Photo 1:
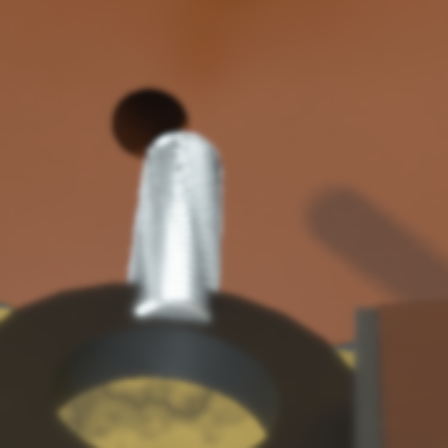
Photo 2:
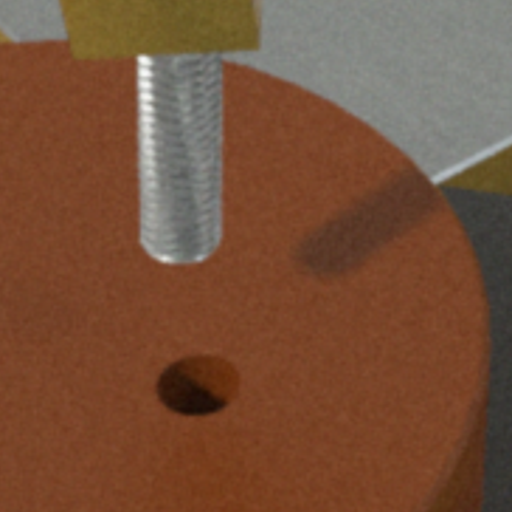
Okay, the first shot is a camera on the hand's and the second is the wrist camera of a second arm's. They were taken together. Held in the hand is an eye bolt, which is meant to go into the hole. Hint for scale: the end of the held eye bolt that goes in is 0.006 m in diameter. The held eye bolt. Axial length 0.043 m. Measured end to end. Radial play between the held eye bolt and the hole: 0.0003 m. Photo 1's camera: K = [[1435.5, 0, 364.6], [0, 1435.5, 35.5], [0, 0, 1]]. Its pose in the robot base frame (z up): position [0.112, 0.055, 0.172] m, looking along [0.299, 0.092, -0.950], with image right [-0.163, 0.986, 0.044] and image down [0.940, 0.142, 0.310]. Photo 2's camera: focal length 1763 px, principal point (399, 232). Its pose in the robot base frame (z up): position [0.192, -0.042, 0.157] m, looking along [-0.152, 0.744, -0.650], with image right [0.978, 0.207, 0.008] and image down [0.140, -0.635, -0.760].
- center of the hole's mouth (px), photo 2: (198, 385)

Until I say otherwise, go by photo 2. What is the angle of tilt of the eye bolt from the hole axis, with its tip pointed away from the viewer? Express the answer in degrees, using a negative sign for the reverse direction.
-1

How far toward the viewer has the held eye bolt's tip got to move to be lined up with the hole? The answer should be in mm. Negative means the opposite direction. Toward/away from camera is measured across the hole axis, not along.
3.8

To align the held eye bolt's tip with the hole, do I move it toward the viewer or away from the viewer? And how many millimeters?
3.8 mm toward
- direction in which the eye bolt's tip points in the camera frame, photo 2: [-0.07, 0.78, 0.62]
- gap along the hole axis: 11.5 mm
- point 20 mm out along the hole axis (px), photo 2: (179, 184)

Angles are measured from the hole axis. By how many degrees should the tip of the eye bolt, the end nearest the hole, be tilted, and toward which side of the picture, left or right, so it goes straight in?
4° to the right

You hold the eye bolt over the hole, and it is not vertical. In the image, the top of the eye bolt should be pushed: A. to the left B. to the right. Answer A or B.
A
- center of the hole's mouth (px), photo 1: (150, 124)
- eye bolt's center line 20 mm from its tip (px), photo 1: (172, 309)
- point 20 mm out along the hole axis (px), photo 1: (122, 228)
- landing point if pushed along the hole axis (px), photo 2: (191, 350)
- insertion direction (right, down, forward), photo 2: [-0.01, 0.76, 0.65]
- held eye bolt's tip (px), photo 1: (183, 166)
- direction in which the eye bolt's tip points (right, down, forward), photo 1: [-0.08, -0.37, 0.93]
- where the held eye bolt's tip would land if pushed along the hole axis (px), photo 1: (194, 112)
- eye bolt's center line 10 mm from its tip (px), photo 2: (180, 131)
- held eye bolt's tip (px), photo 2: (180, 240)
